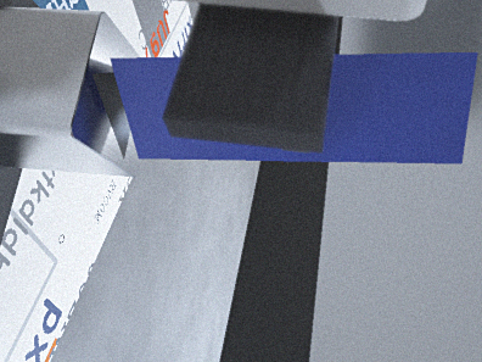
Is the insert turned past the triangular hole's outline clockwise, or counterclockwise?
clockwise
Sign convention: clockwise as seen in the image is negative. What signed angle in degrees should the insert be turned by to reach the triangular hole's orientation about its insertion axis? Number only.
11
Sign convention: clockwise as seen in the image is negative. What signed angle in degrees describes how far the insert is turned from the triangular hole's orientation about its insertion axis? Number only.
-11
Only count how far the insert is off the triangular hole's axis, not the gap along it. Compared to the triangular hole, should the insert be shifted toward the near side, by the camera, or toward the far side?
Toward the far side, 2.8 mm.
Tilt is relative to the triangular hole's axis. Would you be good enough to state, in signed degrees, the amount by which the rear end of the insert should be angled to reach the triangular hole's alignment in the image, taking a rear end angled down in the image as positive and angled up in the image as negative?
+4°
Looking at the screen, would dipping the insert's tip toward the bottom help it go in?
No
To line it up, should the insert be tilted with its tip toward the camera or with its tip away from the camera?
Tilt it 3° with its tip toward the camera.
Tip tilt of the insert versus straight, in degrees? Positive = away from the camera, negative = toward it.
+3°
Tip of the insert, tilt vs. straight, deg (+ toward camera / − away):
-3°
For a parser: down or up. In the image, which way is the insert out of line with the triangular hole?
up
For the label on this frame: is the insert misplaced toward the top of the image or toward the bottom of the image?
Top
